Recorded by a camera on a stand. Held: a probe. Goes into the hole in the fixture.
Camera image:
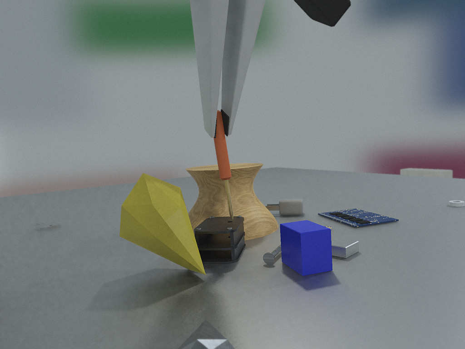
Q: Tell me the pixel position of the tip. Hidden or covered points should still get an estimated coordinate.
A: (232, 220)

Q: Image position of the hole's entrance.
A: (229, 221)

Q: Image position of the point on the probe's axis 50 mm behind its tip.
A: (223, 166)

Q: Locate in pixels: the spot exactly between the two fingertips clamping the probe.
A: (217, 133)

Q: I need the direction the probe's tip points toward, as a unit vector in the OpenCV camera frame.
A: [0.16, 0.99, 0.06]

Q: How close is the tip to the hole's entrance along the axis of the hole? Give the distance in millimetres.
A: 2.7 mm

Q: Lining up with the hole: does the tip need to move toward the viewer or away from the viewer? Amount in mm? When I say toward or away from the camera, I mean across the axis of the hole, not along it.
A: Can't tell exactly from this view: somewhere between 6.0 mm toward and 13.0 mm away. A closer look or another angle would help.

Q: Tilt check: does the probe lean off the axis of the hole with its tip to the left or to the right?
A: Right

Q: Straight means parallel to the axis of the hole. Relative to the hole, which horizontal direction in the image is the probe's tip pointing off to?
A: Right
